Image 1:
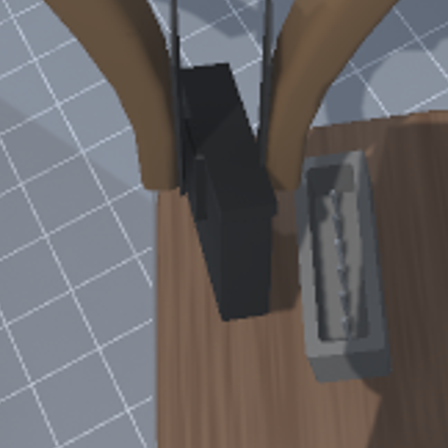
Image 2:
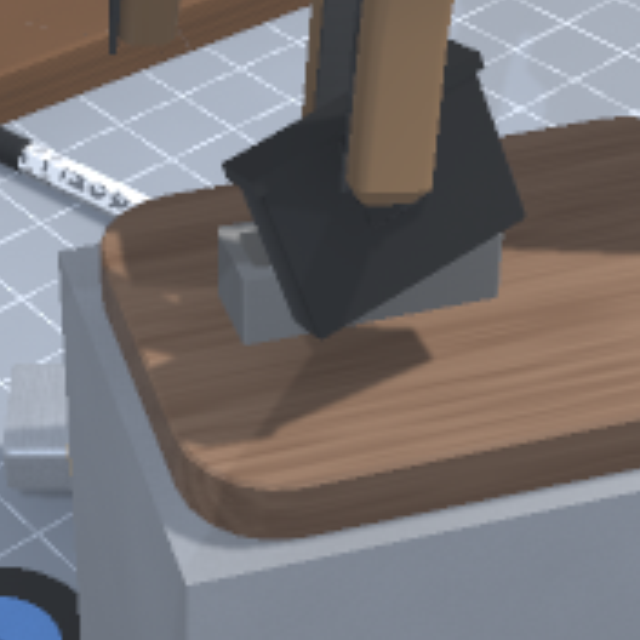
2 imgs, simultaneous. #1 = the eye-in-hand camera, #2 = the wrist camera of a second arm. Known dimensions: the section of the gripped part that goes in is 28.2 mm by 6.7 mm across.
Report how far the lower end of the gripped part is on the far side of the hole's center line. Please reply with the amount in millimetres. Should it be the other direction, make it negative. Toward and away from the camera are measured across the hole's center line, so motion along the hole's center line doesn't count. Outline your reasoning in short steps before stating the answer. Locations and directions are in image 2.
Image 2: lower end at (410, 269), hole at (359, 230)
Image 1: lower end at (224, 247), hole at (336, 249)
Let g be the gap along the axis, d the offset away from image 2's camera, and s the offset to the right in image 2
s ≈ 6.0 mm
In image 2 it looks -4.0 mm out along the axis: 0.8 g + 0.6 d - 0.01 s = -4.0
In image 1 it looks -15.0 mm across the axis (right is positive): 0.84 d - 0.54 s = -15.0
Solving: g = 5.6 mm, d = -14.0 mm
Final answer: -14.0

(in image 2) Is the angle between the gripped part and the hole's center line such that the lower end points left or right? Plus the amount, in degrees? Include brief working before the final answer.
Lower end at (410, 269)
10 mm back along its center line: (383, 195)
If it were straight, that would be at (414, 196)
The difference has a component of 31.7 px left
At about 9.25 px/mm, that's 31.7 / 9.25 = 3.4 mm
Its top leans asin(3.4 / 10) = 20° that way, so its lower end points right
Final answer: 20° right

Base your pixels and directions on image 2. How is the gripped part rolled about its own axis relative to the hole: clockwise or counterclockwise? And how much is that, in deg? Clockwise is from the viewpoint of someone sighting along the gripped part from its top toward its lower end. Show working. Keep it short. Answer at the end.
Across its lower end, its midline runs from (306, 331) to (512, 208)
Matched to the hole, that would run from (296, 321) to (524, 217)
So it's rolled about 12° counterclockwise
Final answer: 12° counterclockwise

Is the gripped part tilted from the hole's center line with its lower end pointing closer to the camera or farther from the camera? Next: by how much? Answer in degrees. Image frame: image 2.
5° closer

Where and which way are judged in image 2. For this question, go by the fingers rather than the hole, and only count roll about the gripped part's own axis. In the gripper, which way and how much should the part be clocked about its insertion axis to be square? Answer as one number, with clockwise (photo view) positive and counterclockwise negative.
12°
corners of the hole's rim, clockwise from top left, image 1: (305, 168), (352, 162), (370, 337), (318, 343)
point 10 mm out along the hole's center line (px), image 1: (326, 216)
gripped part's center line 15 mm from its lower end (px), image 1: (224, 168)
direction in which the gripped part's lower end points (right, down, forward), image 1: [0.00, 0.74, 0.67]
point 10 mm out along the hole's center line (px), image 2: (362, 161)
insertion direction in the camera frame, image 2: [0.05, 0.86, 0.51]
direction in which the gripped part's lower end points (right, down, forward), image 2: [0.37, 0.86, 0.35]
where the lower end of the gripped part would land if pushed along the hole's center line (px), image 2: (408, 307)
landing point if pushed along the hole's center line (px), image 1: (232, 264)
